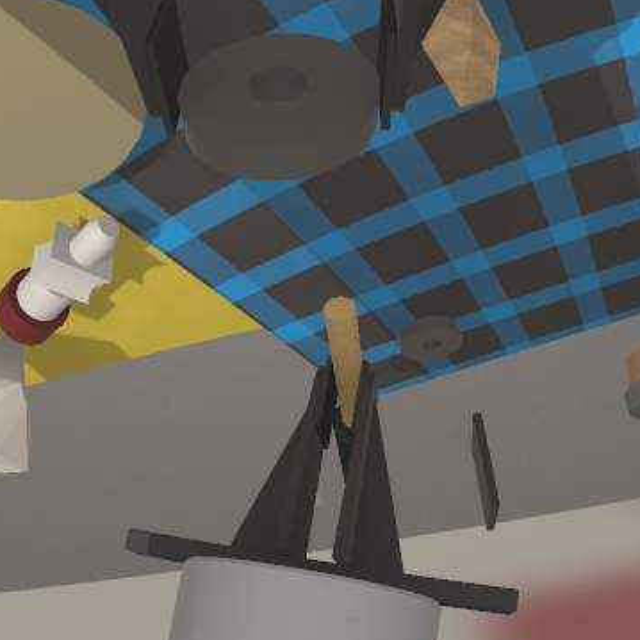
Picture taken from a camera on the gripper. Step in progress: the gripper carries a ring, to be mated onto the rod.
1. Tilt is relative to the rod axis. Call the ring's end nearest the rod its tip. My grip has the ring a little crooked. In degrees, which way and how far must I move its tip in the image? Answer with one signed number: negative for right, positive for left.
-4.9°
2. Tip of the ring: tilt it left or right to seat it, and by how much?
Right by 4.9°
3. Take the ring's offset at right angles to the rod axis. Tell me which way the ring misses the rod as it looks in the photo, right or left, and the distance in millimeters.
Left, 5.3 millimeters
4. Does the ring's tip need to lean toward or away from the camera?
It needs to lean toward the camera.
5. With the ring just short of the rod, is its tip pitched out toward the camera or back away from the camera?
Back away from the camera
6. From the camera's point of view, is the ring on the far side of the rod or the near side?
The far side
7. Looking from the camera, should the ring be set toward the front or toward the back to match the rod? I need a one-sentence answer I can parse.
It should be set toward the front.
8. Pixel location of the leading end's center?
(281, 117)
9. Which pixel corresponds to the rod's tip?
(339, 308)
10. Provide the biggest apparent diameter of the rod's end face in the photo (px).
32
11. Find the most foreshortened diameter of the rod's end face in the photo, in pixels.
24
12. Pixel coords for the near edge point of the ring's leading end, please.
(289, 181)
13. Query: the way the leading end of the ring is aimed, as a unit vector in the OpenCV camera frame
[0.00, 0.32, 0.95]
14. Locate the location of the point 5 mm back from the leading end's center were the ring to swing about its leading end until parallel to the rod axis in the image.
(276, 95)
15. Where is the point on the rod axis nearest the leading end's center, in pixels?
(311, 122)
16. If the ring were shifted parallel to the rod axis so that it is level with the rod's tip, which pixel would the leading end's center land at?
(316, 300)
